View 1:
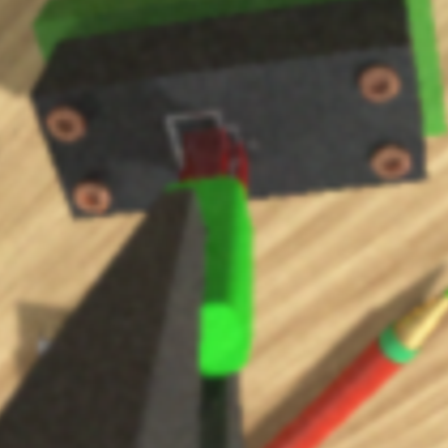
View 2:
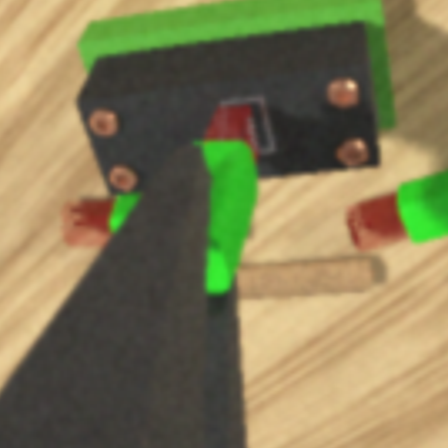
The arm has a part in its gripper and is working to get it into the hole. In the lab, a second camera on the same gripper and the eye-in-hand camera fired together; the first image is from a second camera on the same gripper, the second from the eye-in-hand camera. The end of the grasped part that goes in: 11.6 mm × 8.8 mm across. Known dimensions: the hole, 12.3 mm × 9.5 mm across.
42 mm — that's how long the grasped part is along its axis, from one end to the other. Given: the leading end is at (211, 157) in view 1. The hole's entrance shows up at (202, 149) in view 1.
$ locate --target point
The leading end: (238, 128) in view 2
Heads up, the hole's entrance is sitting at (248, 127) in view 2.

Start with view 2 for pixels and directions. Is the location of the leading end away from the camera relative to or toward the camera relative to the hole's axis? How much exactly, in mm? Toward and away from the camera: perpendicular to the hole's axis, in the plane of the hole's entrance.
Toward, 0.2 mm
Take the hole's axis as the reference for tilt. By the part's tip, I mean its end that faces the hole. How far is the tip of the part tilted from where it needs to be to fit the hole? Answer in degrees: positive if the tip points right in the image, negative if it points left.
+5°
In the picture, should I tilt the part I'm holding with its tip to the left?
Yes
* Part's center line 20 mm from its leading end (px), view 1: (206, 236)
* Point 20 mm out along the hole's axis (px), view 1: (184, 223)
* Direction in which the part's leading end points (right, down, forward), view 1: [-0.07, -0.59, 0.80]
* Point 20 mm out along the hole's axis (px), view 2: (238, 186)
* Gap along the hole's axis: 1.6 mm
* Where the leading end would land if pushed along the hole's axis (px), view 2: (239, 124)
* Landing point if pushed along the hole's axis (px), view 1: (213, 152)
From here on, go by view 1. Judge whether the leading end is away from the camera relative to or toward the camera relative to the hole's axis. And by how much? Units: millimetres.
Away, 0.1 mm
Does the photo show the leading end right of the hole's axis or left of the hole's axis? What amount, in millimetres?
Right, 1.9 mm
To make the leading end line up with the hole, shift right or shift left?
Left
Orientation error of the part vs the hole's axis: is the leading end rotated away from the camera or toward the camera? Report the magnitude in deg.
0 deg
